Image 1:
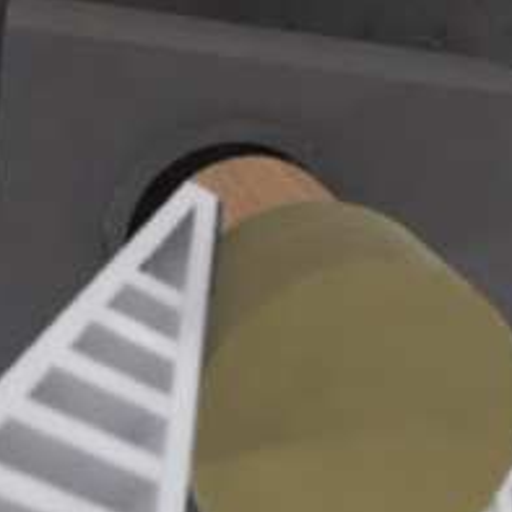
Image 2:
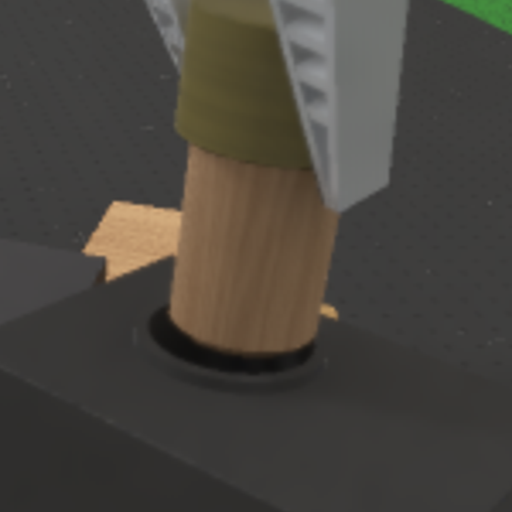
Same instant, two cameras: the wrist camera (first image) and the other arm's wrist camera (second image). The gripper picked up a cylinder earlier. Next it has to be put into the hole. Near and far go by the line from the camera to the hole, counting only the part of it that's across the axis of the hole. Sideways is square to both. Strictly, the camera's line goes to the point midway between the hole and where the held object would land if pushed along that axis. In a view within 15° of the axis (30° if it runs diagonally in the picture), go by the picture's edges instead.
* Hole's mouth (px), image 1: (234, 247)
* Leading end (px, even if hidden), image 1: (247, 246)
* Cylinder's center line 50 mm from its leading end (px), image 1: (338, 390)
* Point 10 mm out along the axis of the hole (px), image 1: (247, 269)
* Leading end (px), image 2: (241, 327)
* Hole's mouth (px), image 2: (231, 333)
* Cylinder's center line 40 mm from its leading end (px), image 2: (274, 122)
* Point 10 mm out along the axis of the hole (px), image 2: (238, 286)
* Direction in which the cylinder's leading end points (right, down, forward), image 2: [-0.10, 0.86, 0.50]
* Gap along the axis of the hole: 1.7 mm
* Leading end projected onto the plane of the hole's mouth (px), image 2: (240, 335)
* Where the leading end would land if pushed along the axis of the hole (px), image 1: (244, 242)
